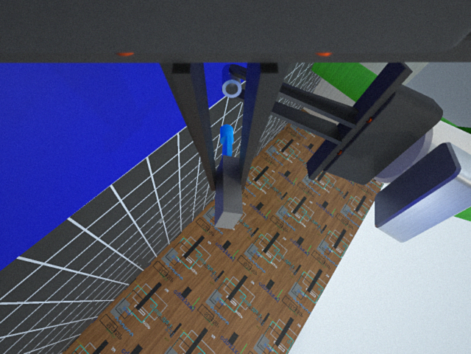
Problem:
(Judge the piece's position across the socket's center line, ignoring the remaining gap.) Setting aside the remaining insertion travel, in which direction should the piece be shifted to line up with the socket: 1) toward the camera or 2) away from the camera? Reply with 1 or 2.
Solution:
1

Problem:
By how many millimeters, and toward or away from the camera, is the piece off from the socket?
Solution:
11.3 mm away from the camera.

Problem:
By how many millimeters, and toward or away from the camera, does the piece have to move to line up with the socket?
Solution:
11.3 mm toward the camera.

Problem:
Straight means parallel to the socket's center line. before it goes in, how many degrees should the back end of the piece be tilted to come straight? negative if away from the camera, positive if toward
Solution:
+4°

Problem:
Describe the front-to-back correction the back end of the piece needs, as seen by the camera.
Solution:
Leaning toward the camera

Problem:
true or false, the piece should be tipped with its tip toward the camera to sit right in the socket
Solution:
false

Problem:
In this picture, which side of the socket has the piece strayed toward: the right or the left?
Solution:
It has strayed toward the left.
